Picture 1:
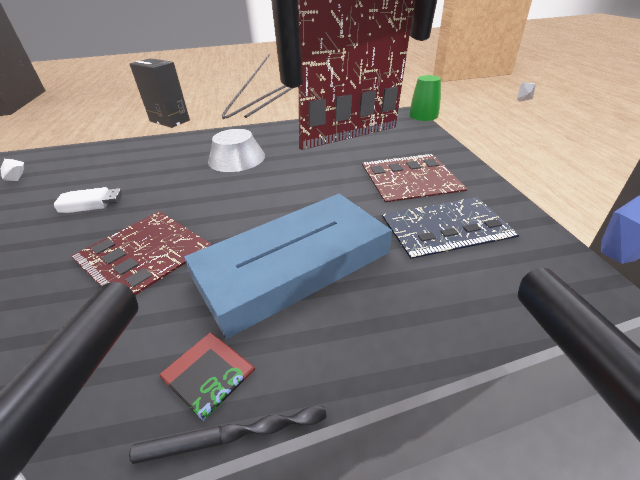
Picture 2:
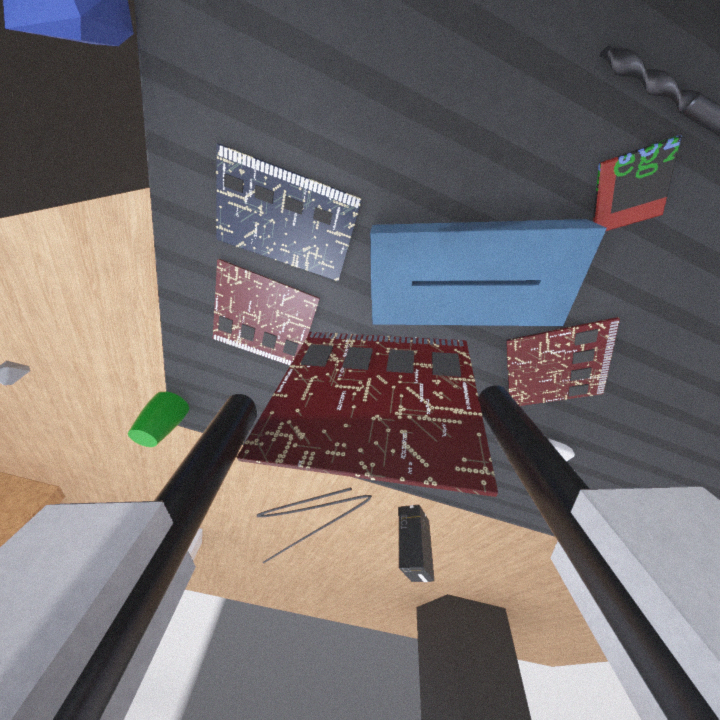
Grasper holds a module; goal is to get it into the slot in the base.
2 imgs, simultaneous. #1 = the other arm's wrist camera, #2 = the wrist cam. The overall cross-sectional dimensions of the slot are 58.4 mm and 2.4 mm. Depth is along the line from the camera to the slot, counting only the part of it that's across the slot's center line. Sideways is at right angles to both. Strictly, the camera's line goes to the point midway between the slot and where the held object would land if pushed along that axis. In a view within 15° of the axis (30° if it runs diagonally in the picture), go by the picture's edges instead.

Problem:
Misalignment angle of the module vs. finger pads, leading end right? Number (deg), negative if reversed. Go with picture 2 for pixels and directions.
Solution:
10

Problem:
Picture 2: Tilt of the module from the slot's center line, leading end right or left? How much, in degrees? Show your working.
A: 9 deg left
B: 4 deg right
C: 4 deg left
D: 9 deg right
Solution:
Leading end at (384, 337)
50 mm back along its center line: (362, 452)
If it were straight, that would be at (378, 454)
The difference has a component of 14.9 px left
At about 4.07 px/mm, that's 14.9 / 4.07 = 3.7 mm
Its rear end leans asin(3.7 / 50) = 4° that way, so its leading end points right
So: B

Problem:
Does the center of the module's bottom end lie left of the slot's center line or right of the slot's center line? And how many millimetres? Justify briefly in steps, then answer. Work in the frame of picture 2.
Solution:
Leading end at (384, 337), slot at (474, 283)
Gap along the axis ≈ 44.1 mm
Pushed straight in, it lands at (387, 288)
Its miss has a component of 86.0 px left
Scale that way ≈ 2.17 px/mm
Offset = 86.0 / 2.17 = 39.6 mm
So: left, 39.6 mm

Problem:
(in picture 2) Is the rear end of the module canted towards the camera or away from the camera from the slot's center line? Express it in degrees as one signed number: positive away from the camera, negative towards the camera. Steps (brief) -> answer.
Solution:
Leading end at (384, 337)
50 mm back along its center line: (362, 452)
If it were straight, that would be at (378, 454)
The difference has a component of 4.0 px towards the camera
At about 2.85 px/mm, that's 4.0 / 2.85 = 1.4 mm
Its rear end leans asin(1.4 / 50) = 2° that way, so its leading end points away from the camera
So: -2
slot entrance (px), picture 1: (289, 243)
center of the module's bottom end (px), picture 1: (350, 137)
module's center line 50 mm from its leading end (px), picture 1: (360, 15)
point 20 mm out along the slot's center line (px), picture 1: (285, 210)
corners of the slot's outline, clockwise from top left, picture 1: (235, 265), (334, 221), (336, 223), (237, 268)
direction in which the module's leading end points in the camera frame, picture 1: [-0.02, 0.80, 0.60]
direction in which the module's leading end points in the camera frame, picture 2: [0.17, -0.61, 0.78]
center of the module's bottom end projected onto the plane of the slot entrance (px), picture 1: (350, 212)

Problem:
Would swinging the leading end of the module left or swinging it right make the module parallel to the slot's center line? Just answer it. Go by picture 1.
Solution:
right

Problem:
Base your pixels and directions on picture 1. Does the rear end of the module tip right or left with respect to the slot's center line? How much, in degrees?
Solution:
right, 4 deg
